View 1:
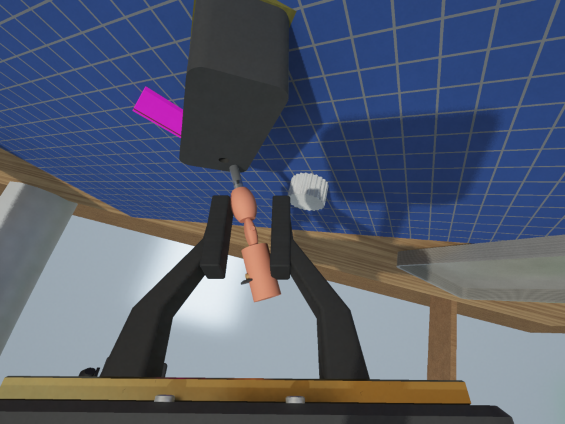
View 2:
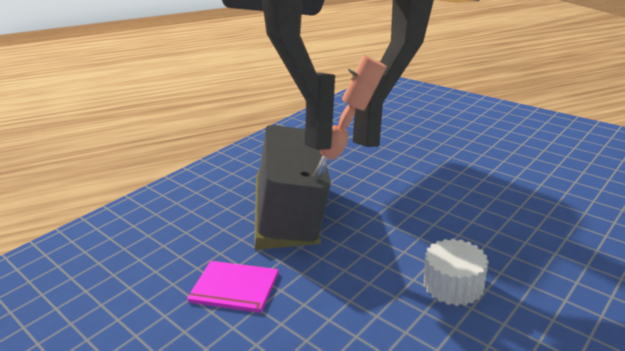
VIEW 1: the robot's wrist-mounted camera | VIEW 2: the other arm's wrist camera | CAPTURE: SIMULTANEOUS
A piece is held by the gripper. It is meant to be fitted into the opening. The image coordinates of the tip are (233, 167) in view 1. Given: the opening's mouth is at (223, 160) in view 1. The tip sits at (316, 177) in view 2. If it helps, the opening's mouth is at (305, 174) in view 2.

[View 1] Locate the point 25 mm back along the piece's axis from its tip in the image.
(247, 219)
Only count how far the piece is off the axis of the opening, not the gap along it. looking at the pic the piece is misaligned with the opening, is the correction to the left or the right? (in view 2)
to the left
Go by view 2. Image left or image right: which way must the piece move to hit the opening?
Image left
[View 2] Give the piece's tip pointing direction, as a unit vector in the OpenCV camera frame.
[-0.42, 0.85, 0.33]
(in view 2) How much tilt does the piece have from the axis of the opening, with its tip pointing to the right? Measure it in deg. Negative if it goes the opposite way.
-14
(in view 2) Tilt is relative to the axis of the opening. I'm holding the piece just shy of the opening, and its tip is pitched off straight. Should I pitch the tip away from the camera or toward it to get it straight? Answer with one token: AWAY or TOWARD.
AWAY
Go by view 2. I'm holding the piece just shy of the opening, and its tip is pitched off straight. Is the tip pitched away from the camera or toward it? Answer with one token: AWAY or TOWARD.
TOWARD
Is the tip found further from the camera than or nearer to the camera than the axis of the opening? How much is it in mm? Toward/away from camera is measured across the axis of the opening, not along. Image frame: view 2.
2.5 mm nearer
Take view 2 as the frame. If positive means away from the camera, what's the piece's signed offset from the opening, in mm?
-2.5 mm
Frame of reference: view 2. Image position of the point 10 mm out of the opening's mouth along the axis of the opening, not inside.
(309, 154)
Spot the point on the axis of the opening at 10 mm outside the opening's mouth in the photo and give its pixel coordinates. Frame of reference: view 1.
(222, 182)
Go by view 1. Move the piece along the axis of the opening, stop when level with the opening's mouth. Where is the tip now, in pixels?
(233, 165)
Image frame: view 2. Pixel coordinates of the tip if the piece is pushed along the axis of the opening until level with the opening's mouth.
(316, 179)
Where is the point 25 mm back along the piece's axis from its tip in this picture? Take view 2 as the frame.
(340, 129)
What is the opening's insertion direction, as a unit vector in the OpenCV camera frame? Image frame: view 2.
[-0.18, 0.86, 0.48]
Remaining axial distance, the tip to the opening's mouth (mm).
0.7 mm
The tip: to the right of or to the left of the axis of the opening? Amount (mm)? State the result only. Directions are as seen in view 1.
4.3 mm right
